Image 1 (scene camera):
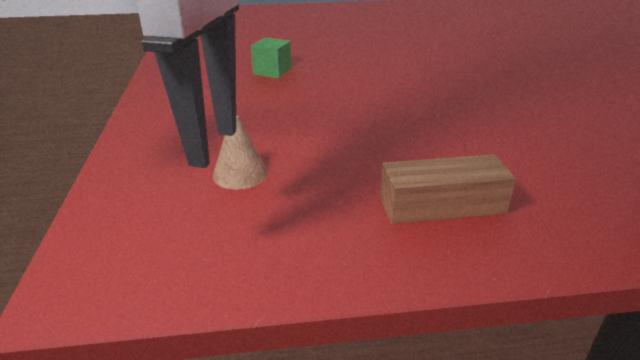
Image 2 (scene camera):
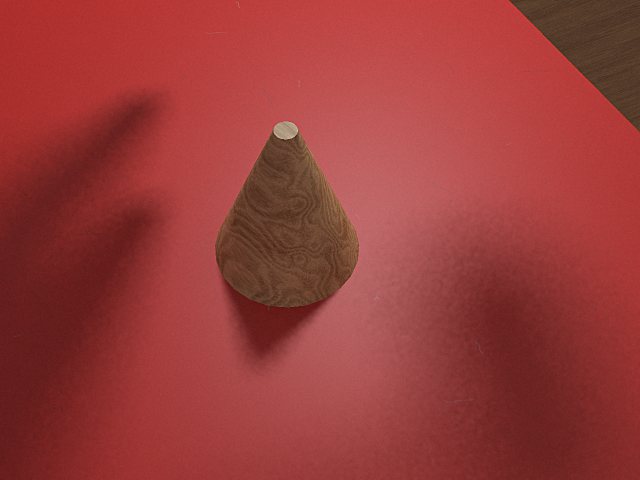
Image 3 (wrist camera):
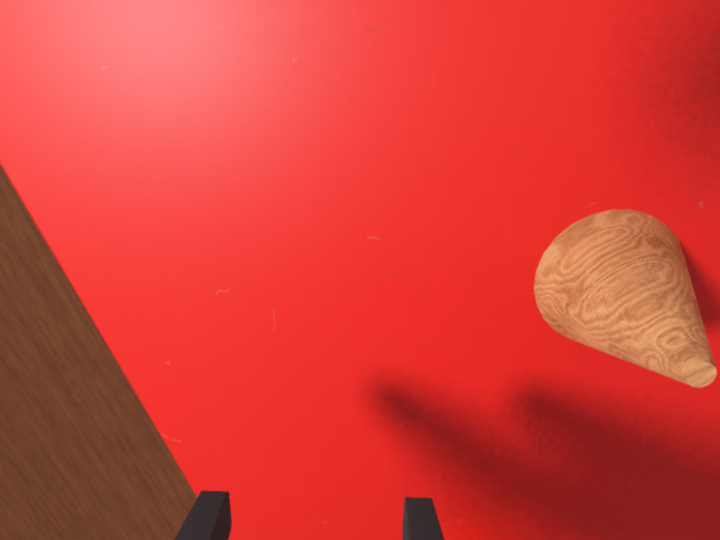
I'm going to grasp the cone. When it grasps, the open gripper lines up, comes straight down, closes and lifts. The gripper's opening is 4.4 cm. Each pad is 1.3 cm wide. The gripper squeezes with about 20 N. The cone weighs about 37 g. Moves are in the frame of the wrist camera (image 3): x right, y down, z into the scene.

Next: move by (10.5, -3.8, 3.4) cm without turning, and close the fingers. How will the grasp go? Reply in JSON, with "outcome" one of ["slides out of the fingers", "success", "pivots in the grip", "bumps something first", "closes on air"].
{"outcome": "success"}

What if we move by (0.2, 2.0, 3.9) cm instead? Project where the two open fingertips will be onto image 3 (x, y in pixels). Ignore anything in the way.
(263, 517) and (399, 521)

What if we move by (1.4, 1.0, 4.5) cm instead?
(304, 480) and (435, 484)
